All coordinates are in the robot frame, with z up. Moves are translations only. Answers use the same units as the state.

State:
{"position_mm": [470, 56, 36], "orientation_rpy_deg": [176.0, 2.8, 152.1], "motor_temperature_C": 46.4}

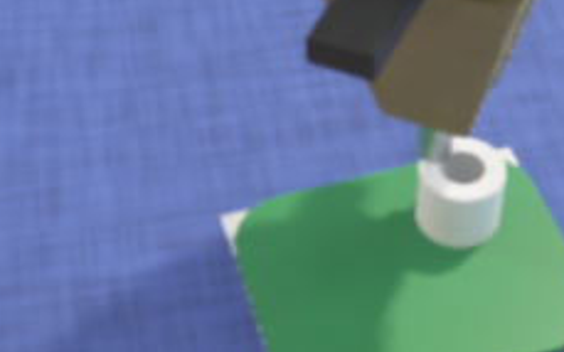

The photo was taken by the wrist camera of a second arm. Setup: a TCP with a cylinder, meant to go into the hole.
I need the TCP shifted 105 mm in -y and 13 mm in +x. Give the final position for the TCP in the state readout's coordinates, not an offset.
[483, -49, 36]
